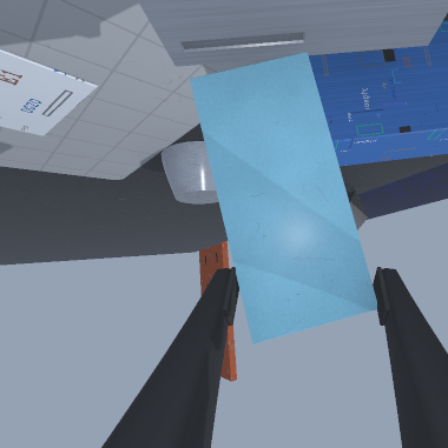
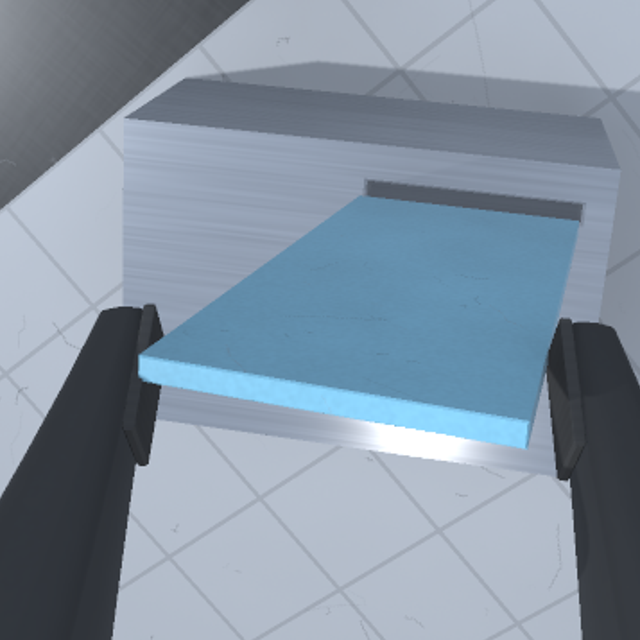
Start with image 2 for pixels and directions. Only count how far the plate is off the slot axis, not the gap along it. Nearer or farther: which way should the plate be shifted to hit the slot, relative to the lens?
Farther
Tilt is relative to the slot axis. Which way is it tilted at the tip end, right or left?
right
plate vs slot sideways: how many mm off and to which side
1 mm, left
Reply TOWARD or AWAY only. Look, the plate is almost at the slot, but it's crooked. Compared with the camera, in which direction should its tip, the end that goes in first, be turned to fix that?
TOWARD
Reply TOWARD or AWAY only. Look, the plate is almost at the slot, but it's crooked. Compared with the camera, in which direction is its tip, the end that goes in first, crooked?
AWAY
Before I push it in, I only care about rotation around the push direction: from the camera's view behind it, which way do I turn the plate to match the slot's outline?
Clockwise
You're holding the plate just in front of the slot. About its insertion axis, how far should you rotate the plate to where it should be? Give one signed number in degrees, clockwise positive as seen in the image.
+2°
